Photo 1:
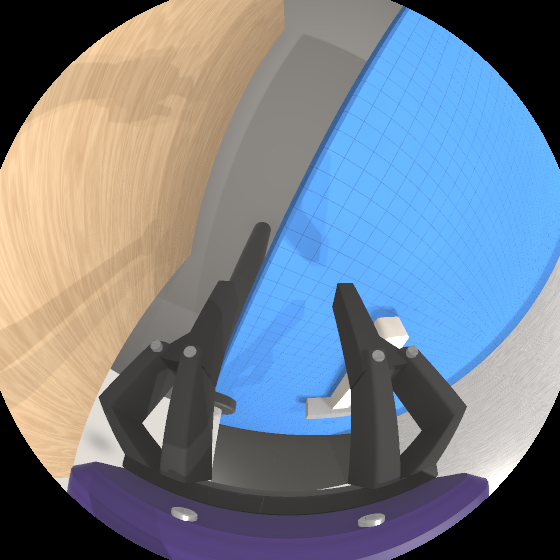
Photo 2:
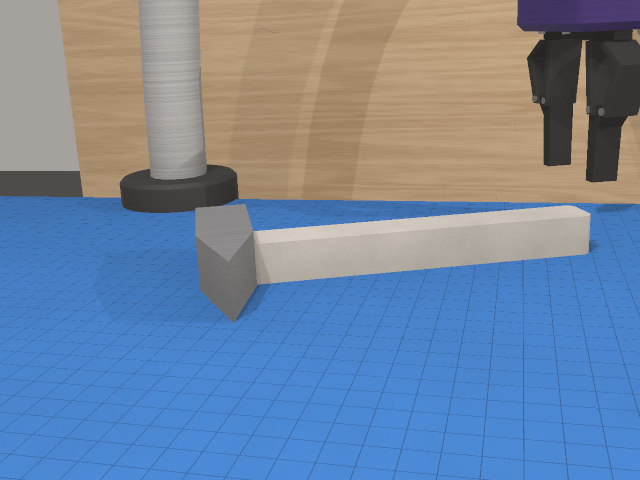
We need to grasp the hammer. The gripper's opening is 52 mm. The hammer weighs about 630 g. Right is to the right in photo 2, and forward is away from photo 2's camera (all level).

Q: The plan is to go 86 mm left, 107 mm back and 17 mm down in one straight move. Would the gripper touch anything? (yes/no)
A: yes
